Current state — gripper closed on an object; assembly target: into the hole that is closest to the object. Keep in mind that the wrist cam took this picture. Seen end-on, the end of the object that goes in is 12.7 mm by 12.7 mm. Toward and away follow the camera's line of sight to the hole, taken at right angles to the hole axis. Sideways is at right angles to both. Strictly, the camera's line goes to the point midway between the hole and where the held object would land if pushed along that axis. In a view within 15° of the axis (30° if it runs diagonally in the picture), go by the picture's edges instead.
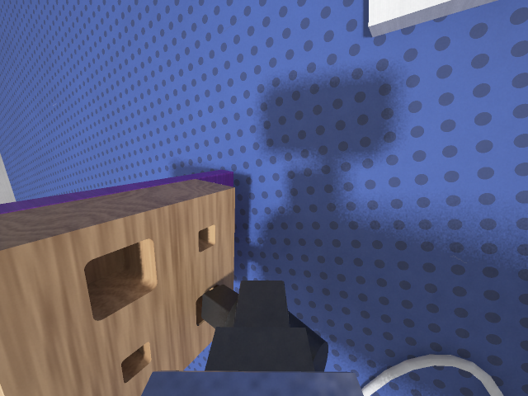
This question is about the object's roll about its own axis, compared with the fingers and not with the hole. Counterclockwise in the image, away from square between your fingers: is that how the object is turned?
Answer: No
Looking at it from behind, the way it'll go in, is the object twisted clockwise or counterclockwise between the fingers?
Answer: clockwise
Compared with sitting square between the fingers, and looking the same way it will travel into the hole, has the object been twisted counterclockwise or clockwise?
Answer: clockwise
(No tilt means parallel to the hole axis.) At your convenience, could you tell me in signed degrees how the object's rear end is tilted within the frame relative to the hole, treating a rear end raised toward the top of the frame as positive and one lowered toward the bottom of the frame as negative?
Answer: -5°
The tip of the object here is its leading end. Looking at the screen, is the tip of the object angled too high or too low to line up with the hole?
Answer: Too high
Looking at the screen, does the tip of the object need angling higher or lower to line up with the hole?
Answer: Lower
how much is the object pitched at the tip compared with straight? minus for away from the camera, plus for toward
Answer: -6°
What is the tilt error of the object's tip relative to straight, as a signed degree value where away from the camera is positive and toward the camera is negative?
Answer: +6°
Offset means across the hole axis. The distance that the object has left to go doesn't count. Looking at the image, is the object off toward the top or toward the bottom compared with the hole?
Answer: It's off toward the top of the image.
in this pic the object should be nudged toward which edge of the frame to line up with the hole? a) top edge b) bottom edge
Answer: b
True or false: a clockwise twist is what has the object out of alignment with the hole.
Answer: True
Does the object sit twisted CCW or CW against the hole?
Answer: It sits twisted 7° CW.
